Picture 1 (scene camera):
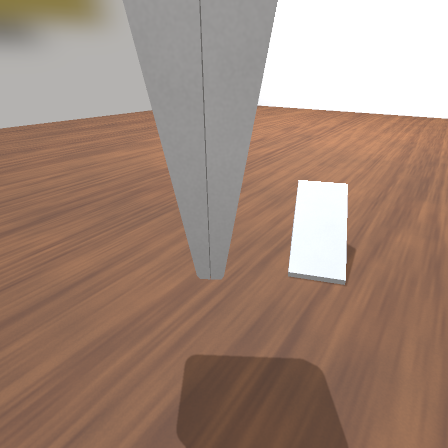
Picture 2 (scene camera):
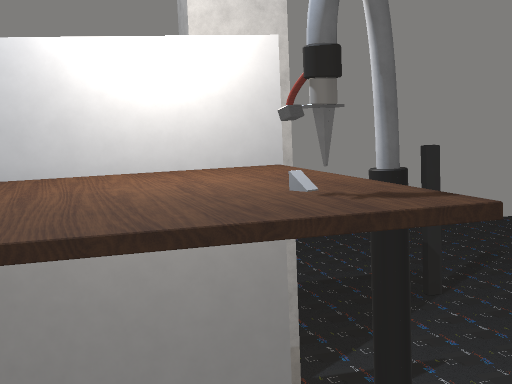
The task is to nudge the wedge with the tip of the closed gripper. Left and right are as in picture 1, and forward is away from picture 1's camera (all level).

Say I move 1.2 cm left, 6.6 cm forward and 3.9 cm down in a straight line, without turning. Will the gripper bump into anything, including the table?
No
